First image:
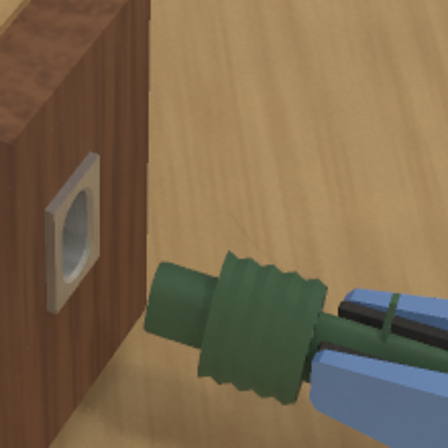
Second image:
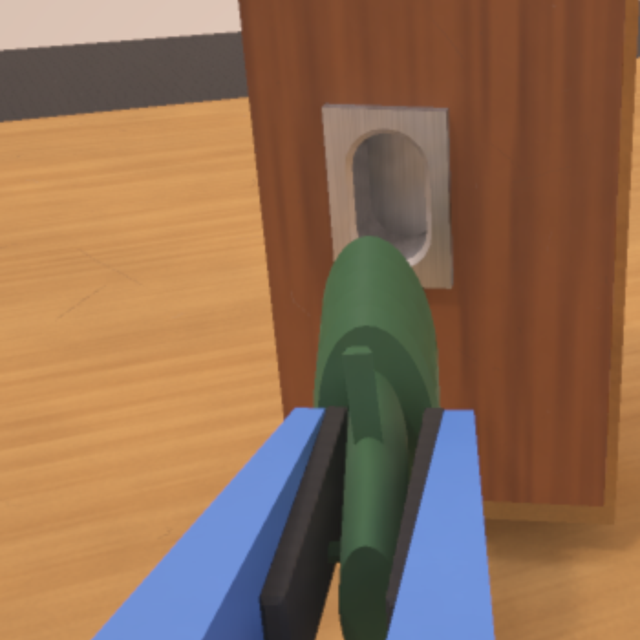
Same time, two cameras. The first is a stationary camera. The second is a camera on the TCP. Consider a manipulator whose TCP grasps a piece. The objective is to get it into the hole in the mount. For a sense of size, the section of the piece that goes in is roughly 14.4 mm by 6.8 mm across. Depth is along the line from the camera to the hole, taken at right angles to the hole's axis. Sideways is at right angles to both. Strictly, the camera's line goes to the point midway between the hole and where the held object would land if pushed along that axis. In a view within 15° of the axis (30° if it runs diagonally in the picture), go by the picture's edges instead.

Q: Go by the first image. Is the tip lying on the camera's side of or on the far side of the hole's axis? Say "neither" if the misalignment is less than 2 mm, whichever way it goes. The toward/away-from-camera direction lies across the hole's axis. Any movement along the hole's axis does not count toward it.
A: Far side
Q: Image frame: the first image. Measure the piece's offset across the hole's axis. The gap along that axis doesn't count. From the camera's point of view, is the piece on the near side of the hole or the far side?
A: The far side.
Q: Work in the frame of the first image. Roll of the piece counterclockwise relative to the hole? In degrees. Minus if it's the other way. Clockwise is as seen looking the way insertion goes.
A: 2
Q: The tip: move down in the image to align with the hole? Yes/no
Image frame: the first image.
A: No
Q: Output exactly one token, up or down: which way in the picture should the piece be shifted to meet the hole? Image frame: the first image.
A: up
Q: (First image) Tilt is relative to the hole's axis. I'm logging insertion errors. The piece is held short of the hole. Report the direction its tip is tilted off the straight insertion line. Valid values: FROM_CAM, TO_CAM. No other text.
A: TO_CAM
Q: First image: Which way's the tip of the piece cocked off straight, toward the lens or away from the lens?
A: Toward
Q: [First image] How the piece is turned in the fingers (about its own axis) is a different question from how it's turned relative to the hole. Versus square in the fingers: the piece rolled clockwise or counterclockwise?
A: Counterclockwise
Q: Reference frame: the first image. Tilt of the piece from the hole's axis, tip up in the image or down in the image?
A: Down
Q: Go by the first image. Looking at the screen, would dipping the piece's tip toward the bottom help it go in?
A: No
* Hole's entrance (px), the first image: (77, 235)
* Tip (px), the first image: (152, 295)
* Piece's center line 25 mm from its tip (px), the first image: (303, 344)
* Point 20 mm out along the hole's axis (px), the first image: (192, 277)
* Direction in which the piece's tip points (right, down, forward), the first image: [-0.95, -0.30, 0.13]
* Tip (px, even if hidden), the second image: (381, 307)
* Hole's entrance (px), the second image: (388, 201)
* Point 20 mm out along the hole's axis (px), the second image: (355, 260)
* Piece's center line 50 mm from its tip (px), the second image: (374, 604)
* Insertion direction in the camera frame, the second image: [0.06, -0.50, 0.86]
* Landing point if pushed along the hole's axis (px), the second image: (400, 267)
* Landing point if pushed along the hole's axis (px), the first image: (81, 269)
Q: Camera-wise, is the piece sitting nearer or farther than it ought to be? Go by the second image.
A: farther
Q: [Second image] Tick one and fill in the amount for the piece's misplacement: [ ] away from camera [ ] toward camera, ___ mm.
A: Away from camera, 7.0 mm
